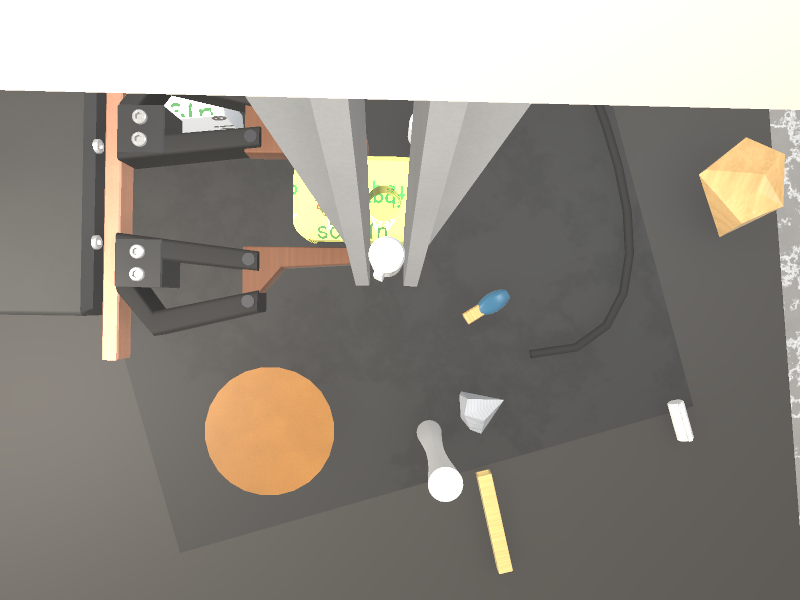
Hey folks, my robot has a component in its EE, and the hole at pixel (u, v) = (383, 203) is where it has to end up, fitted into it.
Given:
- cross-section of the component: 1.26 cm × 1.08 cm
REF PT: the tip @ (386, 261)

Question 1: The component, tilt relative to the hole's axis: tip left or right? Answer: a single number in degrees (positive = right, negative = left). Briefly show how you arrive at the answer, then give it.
Tip at (386, 261)
20 mm back along its center line: (386, 256)
If it were straight, that would be at (386, 256)
The difference has a component of 0.0 px right
At about 3.25 px/mm, that's 0.0 / 3.25 = 0.0 mm
Its rear end leans asin(0.0 / 20) = 0° that way
Final answer: 0
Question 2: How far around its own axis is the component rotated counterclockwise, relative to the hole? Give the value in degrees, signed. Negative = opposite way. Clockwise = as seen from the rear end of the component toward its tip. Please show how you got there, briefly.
Across its tip, its midline runs from (374, 255) to (399, 267)
Matched to the hole, that would run from (372, 261) to (400, 261)
So it's rolled about 23° clockwise
Final answer: -23
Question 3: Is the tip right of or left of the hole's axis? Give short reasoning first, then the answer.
Tip at (386, 261), hole at (383, 203)
Gap along the axis ≈ 2.9 mm
Pushed straight in, it lands at (386, 262)
Its miss has a component of 2.9 px right
Scale that way ≈ 2.85 px/mm
Offset = 2.9 / 2.85 = 1.0 mm
Final answer: right
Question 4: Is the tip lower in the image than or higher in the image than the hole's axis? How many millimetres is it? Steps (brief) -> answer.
Tip at (386, 261), hole at (383, 203)
Gap along the axis ≈ 2.9 mm
Pushed straight in, it lands at (386, 262)
Its miss has a component of 58.9 px down in the image
Scale that way ≈ 2.85 px/mm
Offset = 58.9 / 2.85 = 20.7 mm
Final answer: lower, 20.7 mm
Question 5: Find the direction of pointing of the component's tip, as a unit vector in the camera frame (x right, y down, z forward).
[-0.03, 0.00, 1.00]
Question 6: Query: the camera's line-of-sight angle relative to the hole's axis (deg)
11°
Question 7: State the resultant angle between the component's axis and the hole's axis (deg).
0°
